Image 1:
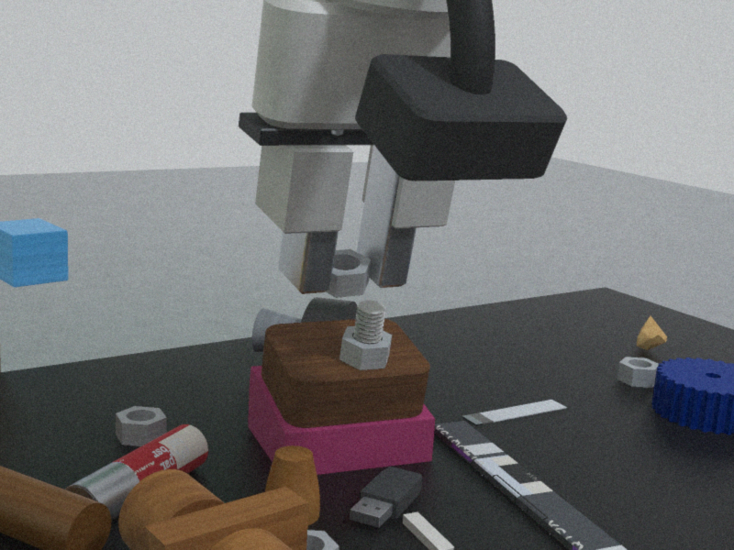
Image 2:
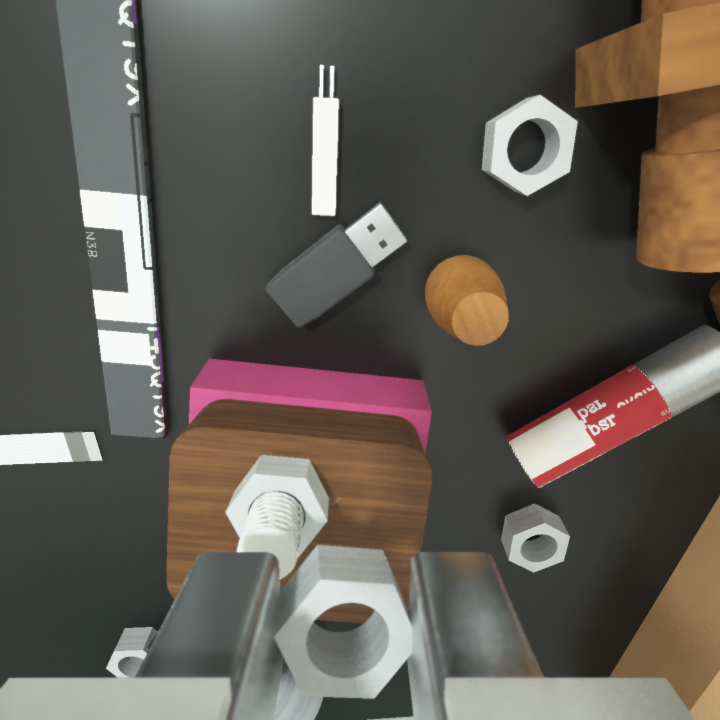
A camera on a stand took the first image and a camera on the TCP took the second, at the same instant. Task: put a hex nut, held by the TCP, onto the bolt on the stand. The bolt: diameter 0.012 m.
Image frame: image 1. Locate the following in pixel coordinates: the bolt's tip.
(371, 306)
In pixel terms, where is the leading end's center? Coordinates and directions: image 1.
(342, 284)
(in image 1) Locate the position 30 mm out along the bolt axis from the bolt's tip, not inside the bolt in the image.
(381, 238)
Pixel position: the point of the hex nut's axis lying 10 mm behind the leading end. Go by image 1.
(344, 262)
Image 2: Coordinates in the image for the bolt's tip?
(266, 556)
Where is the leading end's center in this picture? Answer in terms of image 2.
(341, 598)
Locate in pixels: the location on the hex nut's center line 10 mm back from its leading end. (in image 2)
(347, 639)
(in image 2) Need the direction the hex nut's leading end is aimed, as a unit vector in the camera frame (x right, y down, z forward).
[-0.12, -0.16, 0.98]
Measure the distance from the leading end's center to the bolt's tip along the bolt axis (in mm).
11.0
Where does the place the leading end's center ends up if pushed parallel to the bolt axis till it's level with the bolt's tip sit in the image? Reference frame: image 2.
(342, 559)
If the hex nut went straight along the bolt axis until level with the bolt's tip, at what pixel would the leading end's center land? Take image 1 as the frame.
(339, 308)
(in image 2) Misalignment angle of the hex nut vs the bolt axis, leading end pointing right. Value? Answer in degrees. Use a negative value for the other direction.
-5
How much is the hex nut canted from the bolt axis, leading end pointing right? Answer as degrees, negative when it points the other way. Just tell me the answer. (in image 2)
-5
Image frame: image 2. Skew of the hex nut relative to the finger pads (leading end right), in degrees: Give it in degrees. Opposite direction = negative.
-7
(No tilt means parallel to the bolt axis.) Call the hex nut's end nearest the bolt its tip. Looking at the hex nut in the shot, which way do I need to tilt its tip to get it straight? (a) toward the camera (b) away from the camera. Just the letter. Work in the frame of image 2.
a
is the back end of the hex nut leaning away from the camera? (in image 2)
no
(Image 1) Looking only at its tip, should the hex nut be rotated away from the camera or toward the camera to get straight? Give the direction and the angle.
Toward the camera, 6°
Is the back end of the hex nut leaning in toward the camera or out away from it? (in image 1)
toward
